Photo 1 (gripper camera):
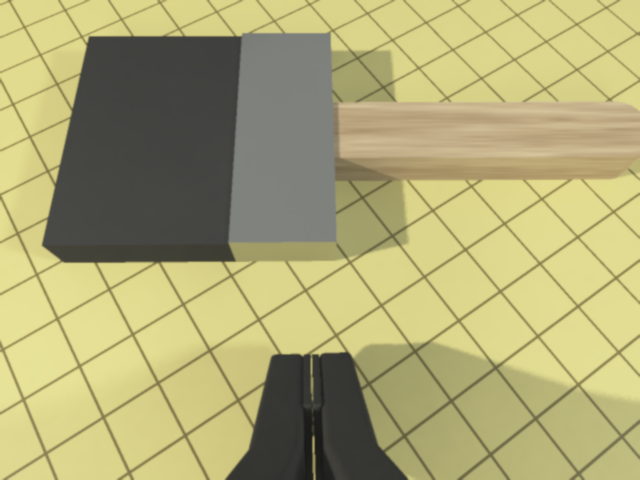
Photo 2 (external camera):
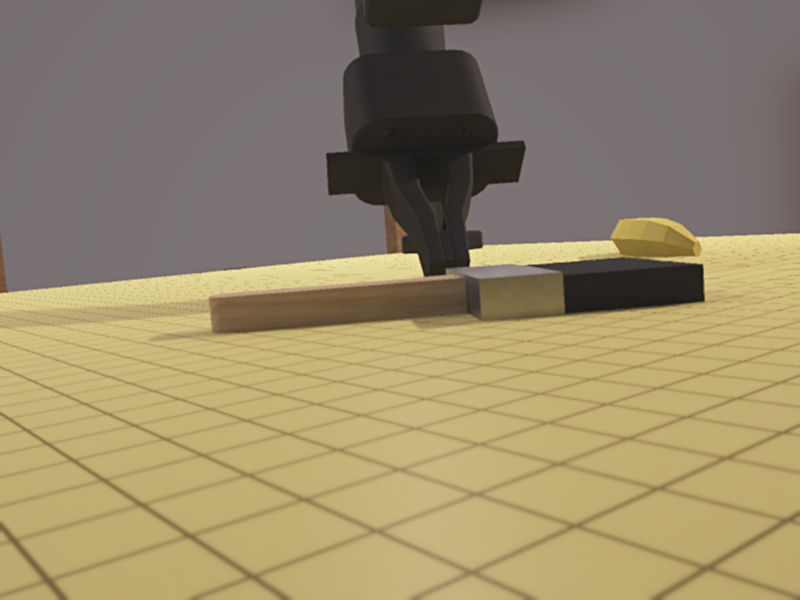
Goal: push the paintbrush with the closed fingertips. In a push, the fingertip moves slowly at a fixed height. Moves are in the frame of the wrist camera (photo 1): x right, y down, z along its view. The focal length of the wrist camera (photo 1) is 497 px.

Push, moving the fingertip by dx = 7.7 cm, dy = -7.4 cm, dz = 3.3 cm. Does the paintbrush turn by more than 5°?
Yes

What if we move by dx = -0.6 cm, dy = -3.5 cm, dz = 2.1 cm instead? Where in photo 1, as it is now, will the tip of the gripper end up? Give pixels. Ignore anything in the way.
[289, 235]

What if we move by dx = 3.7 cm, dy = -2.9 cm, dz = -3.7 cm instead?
[558, 271]

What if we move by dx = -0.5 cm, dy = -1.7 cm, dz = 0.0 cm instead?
[288, 314]
